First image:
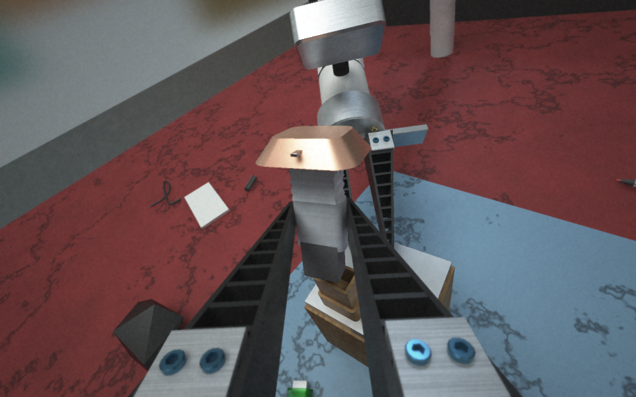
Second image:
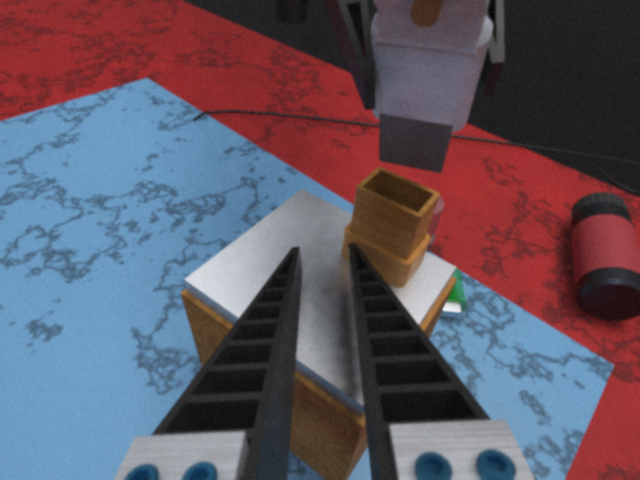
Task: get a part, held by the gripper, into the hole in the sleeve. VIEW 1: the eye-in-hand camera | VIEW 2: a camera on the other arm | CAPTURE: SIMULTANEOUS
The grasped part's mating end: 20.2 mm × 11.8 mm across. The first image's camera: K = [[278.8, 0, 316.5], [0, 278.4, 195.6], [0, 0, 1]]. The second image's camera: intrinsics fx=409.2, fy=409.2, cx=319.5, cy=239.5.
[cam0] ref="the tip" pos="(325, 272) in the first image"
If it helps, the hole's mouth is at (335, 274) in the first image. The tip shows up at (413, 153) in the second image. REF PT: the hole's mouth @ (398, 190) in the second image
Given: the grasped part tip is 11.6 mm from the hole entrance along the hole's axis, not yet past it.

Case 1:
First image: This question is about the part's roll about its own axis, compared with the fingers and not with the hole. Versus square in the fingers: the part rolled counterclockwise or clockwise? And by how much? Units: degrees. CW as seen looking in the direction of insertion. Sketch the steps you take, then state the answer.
Across its tip, its midline runs from (309, 269) to (341, 275)
Square in the fingers, that would run from (307, 273) to (342, 271)
So it's rolled about 21° clockwise
Final answer: Clockwise, 21 deg
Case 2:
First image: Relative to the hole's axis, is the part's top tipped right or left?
Right
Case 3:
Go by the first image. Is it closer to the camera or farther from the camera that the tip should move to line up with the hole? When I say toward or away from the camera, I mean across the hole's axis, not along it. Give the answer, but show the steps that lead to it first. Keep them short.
The first image: tip at (325, 272), hole at (335, 274)
The second image: tip at (413, 153), hole at (398, 190)
Let g be the gap along the axis, d the offset away from the first image's camera, and s the offset to the right in the first image
s ≈ -4.9 mm
In the first image it looks 3.2 mm out along the axis: 0.53 g + 0.85 d + 0.02 s = 3.2
In the second image it looks 12.7 mm out along the axis: 0.81 g - 0.49 d - 0.33 s = 12.7
Solving: g = 11.6 mm, d = -3.4 mm
Final answer: Farther
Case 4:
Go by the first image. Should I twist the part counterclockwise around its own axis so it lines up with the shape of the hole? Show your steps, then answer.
Across its tip, its midline runs from (309, 269) to (341, 275)
Matched to the hole, that would run from (311, 266) to (339, 279)
So it's rolled about 16° counterclockwise
Final answer: No
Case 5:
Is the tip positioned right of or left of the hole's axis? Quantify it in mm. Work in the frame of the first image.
Left, 4.9 mm
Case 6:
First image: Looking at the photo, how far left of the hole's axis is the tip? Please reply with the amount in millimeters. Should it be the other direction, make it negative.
4.9
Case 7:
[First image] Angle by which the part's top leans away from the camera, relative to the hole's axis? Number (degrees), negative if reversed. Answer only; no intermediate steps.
15
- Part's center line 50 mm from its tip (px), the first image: (318, 190)
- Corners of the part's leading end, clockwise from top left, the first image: (312, 263), (344, 269), (338, 282), (305, 275)
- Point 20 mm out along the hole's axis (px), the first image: (327, 255)
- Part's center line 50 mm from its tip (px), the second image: (432, 11)
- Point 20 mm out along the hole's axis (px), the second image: (411, 138)
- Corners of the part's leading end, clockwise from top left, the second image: (389, 135), (447, 145), (439, 173), (380, 161)
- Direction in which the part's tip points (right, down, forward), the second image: [0.12, 0.43, 0.89]
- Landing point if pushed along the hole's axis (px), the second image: (406, 182)
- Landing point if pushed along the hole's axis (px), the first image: (329, 282)
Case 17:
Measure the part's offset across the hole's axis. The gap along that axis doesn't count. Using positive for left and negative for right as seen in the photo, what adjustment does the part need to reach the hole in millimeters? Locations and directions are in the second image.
+2.0 mm
